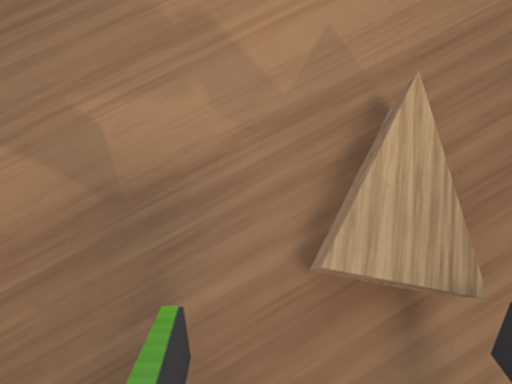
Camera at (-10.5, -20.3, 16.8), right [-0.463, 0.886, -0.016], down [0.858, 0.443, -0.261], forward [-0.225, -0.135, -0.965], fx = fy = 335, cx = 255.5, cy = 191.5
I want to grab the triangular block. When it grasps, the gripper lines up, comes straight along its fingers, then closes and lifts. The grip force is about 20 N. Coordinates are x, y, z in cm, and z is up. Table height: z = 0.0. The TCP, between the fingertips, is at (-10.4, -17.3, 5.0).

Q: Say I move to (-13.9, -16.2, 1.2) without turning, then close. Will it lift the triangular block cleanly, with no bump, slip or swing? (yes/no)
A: yes

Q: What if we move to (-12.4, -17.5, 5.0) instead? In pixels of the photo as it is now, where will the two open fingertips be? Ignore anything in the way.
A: (210, 273) and (509, 269)

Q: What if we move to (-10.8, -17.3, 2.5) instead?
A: (204, 314) and (457, 311)

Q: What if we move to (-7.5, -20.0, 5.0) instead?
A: (68, 379) and (387, 375)

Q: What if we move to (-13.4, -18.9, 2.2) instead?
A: (203, 239) and (438, 235)

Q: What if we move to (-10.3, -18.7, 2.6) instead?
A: (168, 308) and (420, 304)

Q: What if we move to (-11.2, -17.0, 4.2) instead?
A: (210, 313) and (498, 309)

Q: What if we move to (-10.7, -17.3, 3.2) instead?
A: (202, 317) and (468, 313)
